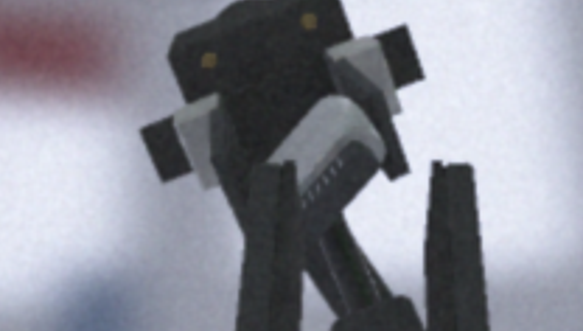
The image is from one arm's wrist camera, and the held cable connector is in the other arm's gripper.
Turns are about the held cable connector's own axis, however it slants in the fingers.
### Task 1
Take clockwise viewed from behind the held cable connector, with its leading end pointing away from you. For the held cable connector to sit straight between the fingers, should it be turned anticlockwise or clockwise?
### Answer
anticlockwise
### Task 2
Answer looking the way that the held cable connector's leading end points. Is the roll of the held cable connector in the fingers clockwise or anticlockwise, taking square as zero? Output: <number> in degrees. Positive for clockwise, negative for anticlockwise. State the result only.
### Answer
30
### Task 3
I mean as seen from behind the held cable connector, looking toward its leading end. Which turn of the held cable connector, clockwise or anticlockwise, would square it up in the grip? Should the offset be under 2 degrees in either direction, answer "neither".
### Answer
anticlockwise
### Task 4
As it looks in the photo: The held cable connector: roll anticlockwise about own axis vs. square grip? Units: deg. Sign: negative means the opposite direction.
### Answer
30
